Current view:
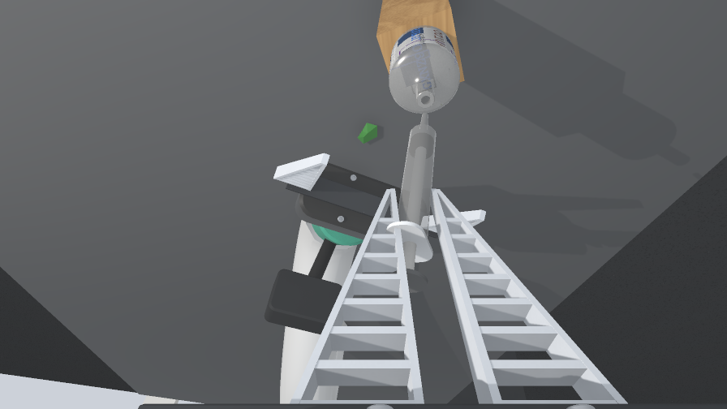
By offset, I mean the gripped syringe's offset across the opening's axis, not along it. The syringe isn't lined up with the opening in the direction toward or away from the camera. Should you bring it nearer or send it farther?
Nearer
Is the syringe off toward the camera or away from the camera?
away from the camera
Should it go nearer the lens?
Yes
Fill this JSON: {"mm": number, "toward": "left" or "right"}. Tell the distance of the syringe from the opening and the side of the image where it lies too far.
{"mm": 0.9, "toward": "left"}
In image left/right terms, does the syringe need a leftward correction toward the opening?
No
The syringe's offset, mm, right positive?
-0.9 mm
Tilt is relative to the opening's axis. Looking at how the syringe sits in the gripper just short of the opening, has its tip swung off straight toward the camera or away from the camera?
Its tip has swung 6° toward the camera.
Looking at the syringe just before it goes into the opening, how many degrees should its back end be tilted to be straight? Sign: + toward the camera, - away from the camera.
+6°
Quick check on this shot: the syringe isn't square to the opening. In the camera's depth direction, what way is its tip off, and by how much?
Toward the camera, 6°
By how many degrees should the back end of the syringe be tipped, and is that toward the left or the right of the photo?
7°, toward the right.
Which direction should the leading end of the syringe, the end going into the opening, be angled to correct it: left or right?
left
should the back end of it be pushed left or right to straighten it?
right
